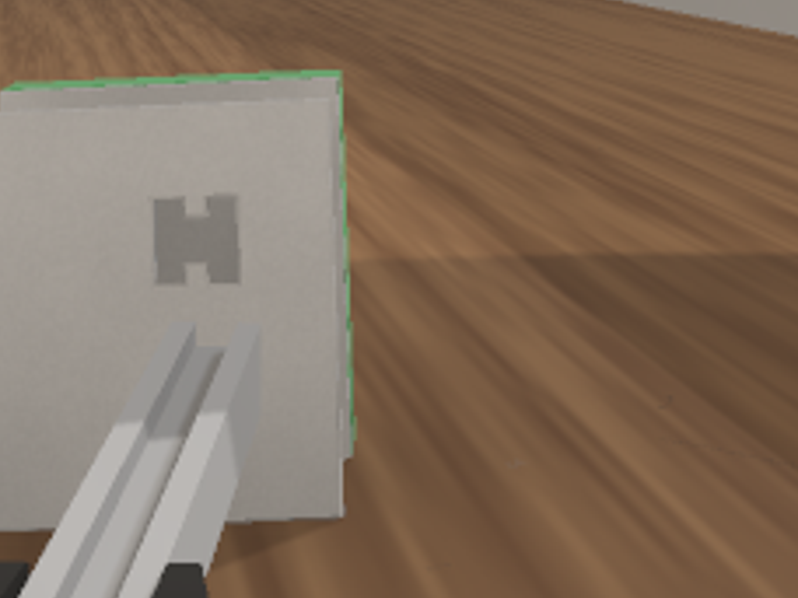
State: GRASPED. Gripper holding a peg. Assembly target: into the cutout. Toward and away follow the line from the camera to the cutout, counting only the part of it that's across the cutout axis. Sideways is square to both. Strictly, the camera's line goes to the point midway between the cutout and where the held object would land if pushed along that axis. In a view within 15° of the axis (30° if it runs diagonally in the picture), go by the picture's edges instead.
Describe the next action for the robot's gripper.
Swing the peg's tail end 4 deg toward the camera, pivoting on its tip. Twist it 3 deg counterclockwise, as seen from its tail end. Shift the peg 8.6 mm left. Then slide it straight in.
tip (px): (216,366)
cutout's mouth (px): (195,241)
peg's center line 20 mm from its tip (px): (177,455)
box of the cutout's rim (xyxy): [153, 197, 238, 286]
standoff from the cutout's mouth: 34.8 mm
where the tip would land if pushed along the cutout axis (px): (255,274)
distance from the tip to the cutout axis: 8.6 mm
